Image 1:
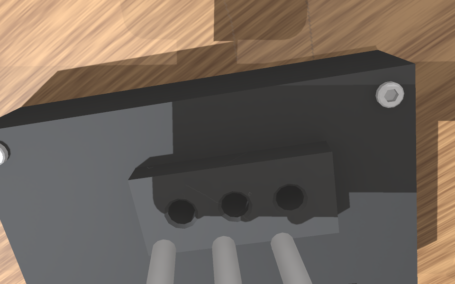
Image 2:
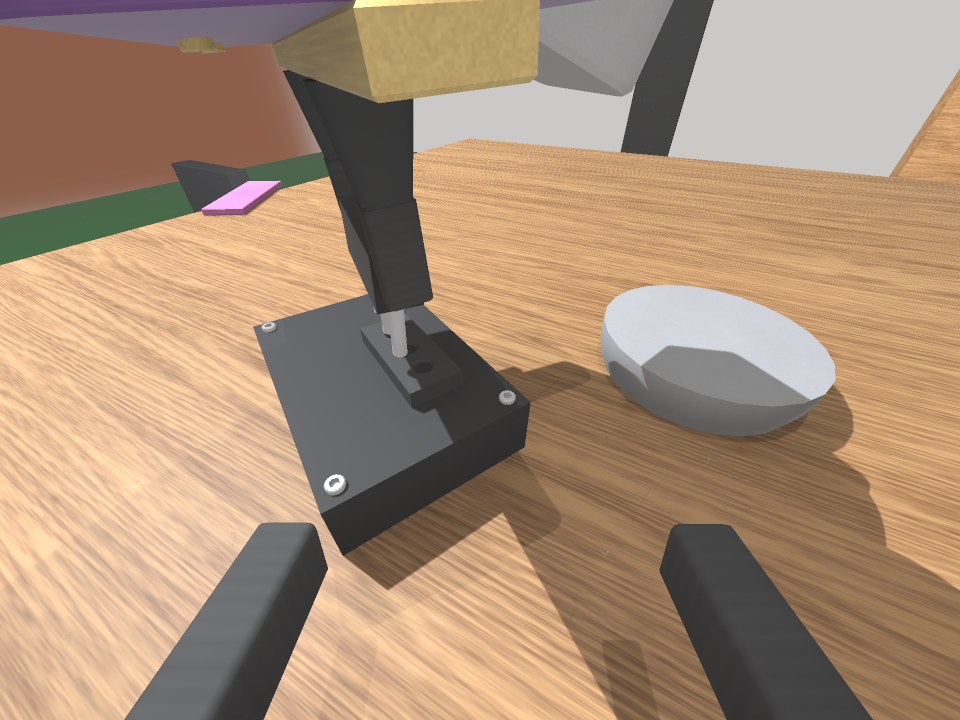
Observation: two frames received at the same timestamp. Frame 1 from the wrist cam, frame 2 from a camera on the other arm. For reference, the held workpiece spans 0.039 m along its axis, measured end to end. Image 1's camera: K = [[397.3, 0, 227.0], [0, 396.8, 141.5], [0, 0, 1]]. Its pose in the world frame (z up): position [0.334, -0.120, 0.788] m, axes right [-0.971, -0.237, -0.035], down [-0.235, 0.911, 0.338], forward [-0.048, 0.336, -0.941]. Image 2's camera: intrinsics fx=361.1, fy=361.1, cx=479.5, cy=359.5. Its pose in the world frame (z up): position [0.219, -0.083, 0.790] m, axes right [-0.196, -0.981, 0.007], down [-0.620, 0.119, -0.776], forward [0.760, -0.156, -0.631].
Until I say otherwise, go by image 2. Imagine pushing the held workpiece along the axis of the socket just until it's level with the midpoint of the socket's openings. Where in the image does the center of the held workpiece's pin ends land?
(393, 348)

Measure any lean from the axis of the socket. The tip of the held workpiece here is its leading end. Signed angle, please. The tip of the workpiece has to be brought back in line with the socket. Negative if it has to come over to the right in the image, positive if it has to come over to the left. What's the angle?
-3°

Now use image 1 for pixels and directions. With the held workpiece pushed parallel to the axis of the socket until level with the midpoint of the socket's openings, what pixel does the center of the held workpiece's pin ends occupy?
(225, 225)

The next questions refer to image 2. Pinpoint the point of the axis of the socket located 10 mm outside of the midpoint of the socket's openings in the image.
(404, 324)

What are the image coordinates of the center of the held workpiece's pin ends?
(389, 330)

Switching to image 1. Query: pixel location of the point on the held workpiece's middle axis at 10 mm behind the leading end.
(227, 277)

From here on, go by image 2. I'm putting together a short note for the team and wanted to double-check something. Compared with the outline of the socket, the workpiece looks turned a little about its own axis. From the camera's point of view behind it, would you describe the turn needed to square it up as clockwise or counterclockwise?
Counterclockwise

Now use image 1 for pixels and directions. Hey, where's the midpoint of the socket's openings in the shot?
(235, 206)

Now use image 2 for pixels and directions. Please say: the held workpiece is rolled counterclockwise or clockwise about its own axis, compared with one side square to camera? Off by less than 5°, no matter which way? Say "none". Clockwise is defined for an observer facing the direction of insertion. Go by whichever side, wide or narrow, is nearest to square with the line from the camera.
Counterclockwise

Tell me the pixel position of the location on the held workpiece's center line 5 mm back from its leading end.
(388, 318)

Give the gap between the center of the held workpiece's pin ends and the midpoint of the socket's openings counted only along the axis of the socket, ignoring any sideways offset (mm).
7.9 mm

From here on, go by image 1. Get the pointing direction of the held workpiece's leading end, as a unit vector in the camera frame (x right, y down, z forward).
[-0.08, -0.31, 0.95]

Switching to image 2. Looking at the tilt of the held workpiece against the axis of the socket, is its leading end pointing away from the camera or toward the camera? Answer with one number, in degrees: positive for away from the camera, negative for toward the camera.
6

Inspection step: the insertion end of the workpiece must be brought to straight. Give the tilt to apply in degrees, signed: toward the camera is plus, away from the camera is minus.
6°

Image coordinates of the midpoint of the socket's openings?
(407, 348)

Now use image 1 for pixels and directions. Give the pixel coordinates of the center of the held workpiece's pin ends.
(223, 246)

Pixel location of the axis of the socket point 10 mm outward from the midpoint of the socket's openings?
(234, 232)

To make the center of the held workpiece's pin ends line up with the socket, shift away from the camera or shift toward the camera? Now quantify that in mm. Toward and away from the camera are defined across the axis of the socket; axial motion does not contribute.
Toward, 4.8 mm

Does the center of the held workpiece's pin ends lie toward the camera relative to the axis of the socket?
No
